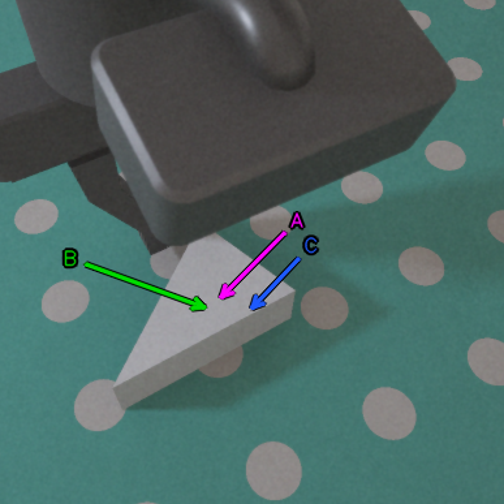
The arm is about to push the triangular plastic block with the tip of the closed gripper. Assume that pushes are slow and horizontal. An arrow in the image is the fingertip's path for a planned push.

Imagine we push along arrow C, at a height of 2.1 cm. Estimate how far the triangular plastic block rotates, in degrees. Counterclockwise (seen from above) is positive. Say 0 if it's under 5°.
-28
